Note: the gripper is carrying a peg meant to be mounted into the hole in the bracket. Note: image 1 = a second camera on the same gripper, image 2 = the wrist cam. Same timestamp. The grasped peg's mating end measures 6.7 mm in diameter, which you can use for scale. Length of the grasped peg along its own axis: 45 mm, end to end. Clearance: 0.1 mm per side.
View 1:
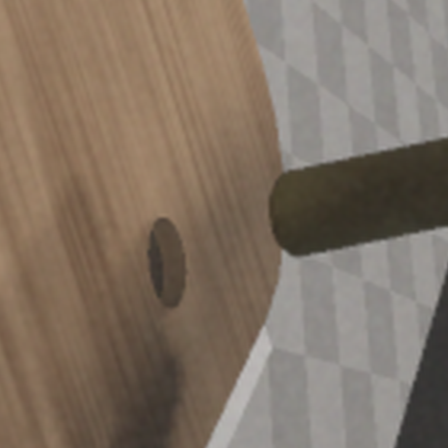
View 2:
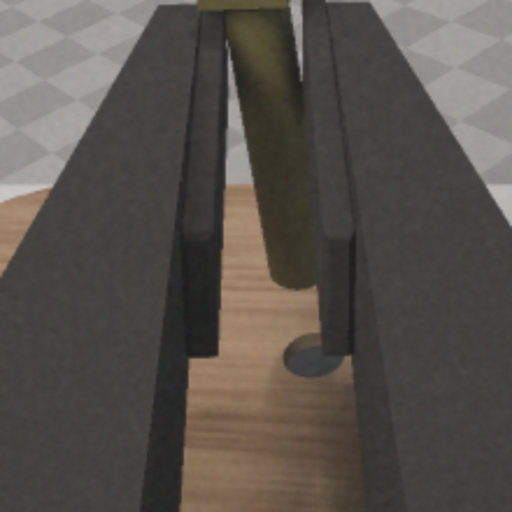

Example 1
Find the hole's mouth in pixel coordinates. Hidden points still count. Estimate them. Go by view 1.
(167, 262)
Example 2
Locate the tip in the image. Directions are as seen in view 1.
(280, 216)
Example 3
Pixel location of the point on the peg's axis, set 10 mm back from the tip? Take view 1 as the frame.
(402, 191)
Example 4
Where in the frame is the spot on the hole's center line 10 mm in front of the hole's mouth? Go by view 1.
(290, 236)
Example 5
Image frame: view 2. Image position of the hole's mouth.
(314, 354)
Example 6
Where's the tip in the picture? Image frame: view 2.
(301, 275)
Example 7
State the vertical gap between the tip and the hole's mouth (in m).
0.0087 m
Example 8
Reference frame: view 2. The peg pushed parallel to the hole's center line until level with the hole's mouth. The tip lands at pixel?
(312, 338)
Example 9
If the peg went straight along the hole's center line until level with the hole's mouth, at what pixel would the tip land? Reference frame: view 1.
(175, 239)
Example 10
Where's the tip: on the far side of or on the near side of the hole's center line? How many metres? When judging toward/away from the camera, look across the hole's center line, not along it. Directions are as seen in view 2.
Far side, 0.0025 m
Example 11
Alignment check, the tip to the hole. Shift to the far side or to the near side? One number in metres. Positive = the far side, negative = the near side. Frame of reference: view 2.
-0.0025
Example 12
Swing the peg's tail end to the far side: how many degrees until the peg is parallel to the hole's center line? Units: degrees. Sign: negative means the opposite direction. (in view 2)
0
